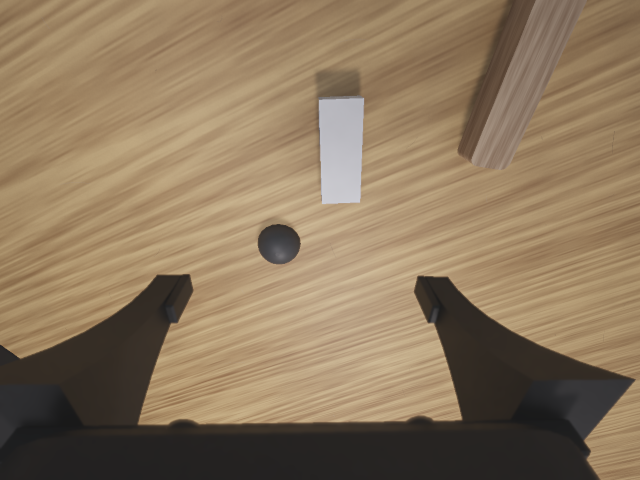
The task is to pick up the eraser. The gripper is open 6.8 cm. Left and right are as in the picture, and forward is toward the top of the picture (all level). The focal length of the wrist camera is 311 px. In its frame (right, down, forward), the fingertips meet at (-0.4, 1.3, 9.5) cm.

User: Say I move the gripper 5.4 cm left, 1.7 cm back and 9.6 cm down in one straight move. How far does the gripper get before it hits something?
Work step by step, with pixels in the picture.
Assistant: Path of the gripper's tip: (305, 282) to (216, 206)
Height above the table: 11.3 cm to 1.7 cm
Nothing is in the way.
Answer: All the way
